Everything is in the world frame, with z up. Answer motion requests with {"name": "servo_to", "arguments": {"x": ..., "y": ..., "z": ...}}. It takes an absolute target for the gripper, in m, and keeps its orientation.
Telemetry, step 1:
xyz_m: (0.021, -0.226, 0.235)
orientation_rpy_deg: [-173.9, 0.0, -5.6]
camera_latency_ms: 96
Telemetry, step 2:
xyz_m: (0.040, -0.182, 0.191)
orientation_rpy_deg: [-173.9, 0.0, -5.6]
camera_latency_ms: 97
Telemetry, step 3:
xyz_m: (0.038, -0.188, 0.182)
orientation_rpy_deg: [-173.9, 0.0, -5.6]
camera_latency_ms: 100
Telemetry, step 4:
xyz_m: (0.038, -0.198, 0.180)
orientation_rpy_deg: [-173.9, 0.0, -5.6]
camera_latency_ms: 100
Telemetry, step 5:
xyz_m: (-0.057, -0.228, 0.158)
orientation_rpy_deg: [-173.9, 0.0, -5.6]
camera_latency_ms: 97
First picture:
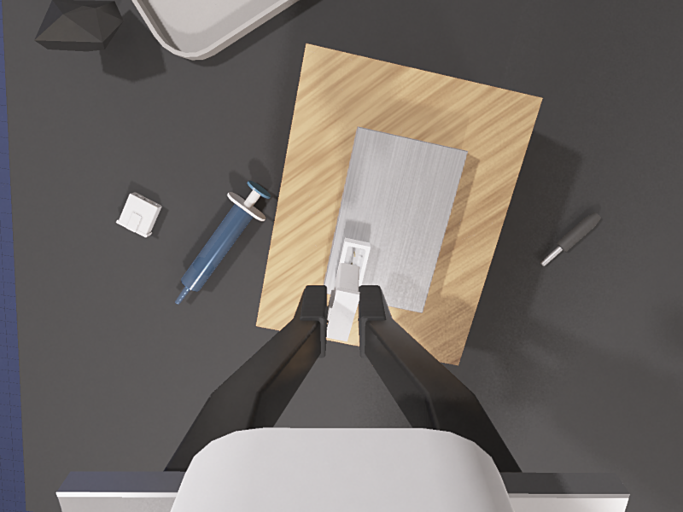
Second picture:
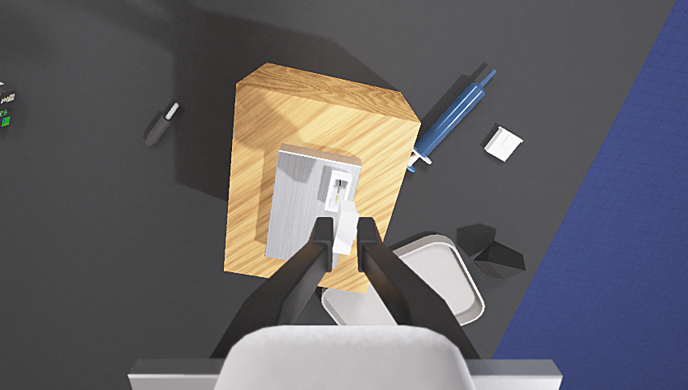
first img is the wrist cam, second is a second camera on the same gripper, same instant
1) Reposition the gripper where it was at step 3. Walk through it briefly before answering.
Now at (-0.057, -0.228, 0.158)
Move by (0.095, 0.040, 0.024)
x: -0.057 + 0.095 = 0.038
y: -0.228 + 0.040 = -0.188
z: 0.158 + 0.024 = 0.182
=> {"name": "servo_to", "arguments": {"x": 0.038, "y": -0.188, "z": 0.182}}
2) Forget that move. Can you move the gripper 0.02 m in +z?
{"name": "servo_to", "arguments": {"x": -0.057, "y": -0.228, "z": 0.178}}
